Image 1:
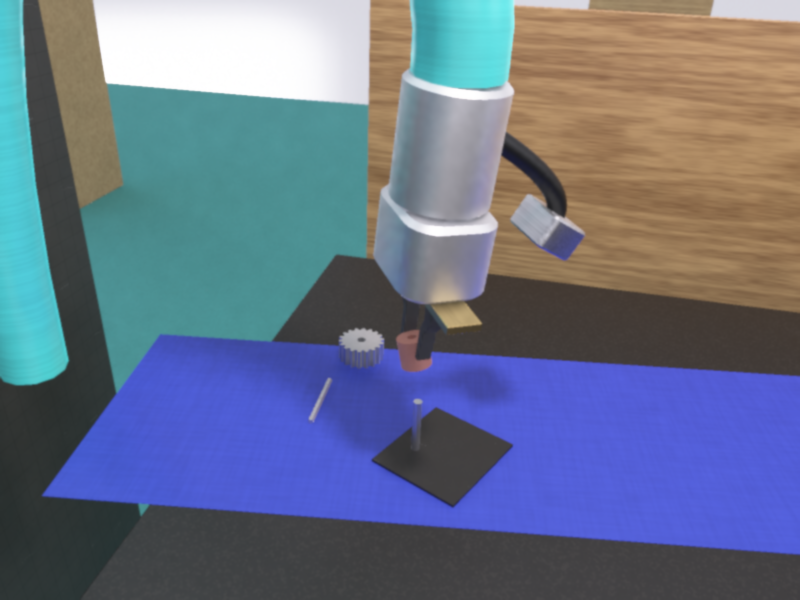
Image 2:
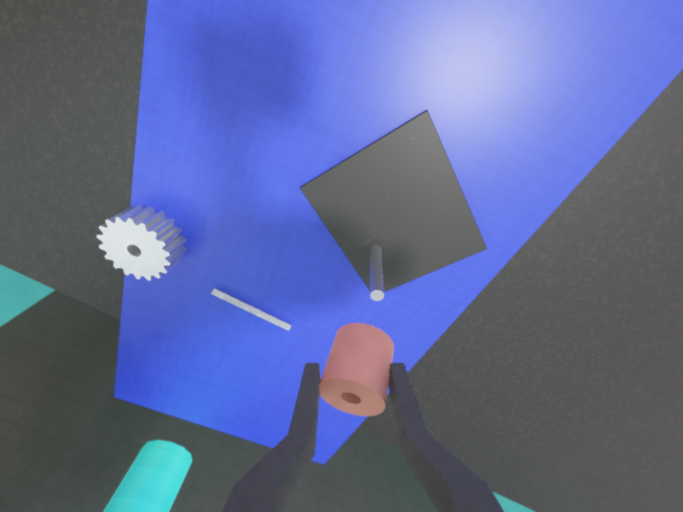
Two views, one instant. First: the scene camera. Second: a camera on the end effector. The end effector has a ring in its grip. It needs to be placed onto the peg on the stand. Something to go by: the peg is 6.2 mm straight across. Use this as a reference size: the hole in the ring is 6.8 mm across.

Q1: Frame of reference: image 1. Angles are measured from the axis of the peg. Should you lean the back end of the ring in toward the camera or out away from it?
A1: toward

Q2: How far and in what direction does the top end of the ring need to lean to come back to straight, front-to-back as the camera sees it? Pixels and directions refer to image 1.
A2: 6° toward the camera

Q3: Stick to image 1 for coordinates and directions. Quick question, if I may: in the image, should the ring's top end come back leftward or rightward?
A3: It should come back 12° rightward.

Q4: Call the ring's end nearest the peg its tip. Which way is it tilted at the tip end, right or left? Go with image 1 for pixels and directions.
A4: right

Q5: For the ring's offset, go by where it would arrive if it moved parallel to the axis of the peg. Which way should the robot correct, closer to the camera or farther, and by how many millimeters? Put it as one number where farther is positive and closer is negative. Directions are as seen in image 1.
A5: -4.7 mm

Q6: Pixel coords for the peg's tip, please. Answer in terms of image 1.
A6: [418, 401]

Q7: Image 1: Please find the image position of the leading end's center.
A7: [416, 364]

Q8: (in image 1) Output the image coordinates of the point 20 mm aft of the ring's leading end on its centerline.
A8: [412, 339]

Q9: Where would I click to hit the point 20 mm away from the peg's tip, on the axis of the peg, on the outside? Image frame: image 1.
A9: [419, 378]

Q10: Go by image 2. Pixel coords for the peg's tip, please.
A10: [377, 295]

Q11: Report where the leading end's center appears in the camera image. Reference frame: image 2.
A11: [364, 342]

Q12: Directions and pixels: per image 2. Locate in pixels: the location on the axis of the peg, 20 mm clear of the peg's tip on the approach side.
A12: [378, 326]

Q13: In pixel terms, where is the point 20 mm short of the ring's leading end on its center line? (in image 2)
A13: [352, 392]

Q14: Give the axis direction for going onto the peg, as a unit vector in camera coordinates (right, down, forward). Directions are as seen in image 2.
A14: [0.08, -0.50, 0.86]

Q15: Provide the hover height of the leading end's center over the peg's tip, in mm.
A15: 28.3 mm

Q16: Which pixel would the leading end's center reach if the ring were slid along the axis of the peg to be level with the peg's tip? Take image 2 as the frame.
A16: [365, 295]

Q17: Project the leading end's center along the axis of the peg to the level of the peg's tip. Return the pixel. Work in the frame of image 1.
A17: [414, 397]

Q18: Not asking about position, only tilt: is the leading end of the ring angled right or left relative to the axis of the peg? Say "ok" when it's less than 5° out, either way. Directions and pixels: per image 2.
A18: Right
